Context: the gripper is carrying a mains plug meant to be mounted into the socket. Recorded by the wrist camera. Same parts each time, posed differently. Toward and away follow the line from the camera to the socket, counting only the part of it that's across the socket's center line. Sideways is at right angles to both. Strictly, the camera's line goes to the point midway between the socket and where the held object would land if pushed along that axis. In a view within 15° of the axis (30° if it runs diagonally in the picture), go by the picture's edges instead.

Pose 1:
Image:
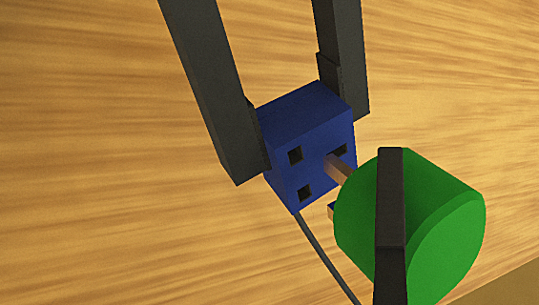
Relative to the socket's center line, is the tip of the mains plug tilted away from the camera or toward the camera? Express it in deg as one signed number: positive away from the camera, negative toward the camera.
+8
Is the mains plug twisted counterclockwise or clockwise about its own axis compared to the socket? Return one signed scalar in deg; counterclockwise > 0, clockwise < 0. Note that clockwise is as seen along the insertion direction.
-9
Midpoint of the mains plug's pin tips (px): (349, 175)

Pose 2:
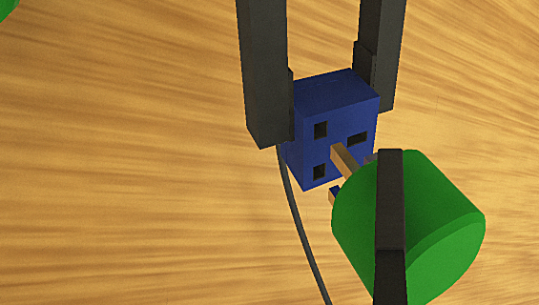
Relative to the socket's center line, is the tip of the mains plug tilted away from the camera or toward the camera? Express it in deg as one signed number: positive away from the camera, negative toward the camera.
0
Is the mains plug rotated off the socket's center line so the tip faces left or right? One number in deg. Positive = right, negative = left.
0
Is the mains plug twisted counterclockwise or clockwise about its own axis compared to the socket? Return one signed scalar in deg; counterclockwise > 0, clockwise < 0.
0
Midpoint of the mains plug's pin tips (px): (355, 162)

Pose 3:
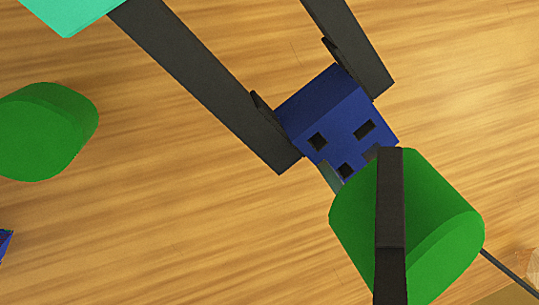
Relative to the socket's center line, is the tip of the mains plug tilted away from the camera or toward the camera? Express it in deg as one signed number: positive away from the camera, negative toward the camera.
-8
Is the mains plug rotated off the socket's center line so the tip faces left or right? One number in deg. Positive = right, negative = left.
-1
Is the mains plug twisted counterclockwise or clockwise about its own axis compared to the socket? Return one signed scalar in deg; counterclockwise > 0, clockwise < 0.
-2
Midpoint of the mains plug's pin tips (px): (355, 162)
